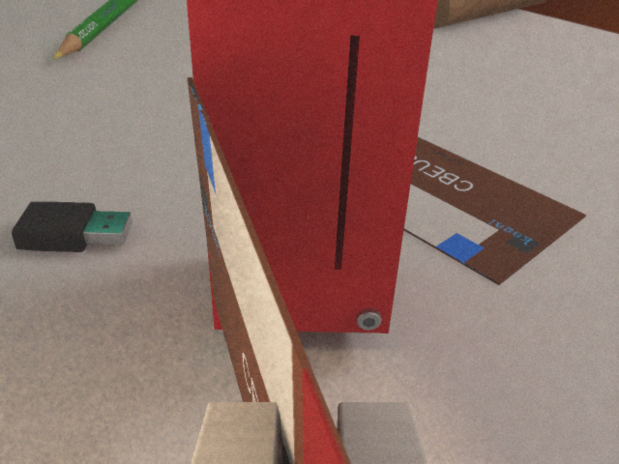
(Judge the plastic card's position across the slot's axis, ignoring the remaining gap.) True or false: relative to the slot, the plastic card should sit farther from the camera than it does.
False
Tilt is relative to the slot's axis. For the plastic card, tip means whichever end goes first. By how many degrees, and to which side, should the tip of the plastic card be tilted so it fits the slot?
17° to the right
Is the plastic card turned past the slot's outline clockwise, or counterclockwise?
counterclockwise
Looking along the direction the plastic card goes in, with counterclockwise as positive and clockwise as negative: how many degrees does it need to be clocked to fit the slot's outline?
-2°
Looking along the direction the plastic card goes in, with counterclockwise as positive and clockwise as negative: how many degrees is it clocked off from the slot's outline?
2°
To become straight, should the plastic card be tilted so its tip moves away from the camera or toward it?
It should be tilted so its tip moves toward the camera.
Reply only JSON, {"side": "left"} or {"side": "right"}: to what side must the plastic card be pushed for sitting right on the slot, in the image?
{"side": "right"}
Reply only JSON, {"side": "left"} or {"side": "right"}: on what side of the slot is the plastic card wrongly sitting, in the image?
{"side": "left"}
